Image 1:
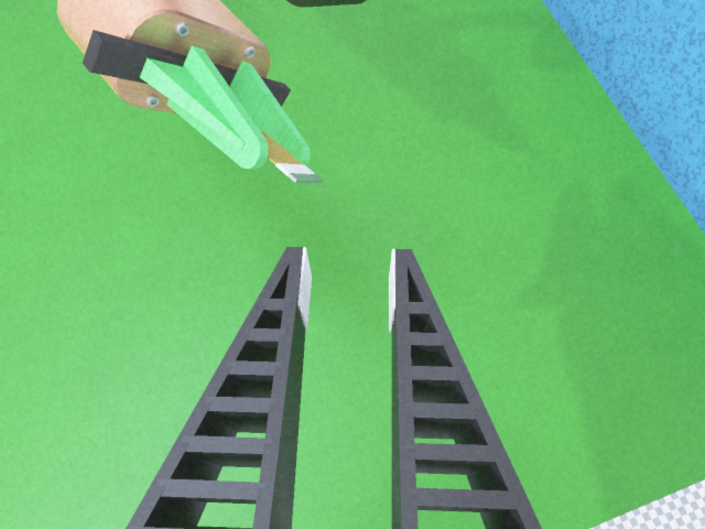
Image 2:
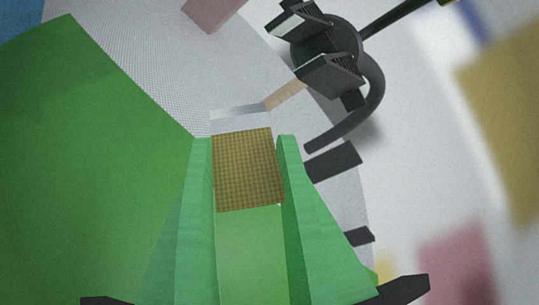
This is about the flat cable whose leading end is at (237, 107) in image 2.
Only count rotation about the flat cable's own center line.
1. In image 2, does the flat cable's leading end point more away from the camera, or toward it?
away
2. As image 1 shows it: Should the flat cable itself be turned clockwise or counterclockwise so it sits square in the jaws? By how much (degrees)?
counterclockwise, 4°
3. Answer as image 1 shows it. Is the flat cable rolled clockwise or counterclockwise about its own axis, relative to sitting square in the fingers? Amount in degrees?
clockwise, 4°
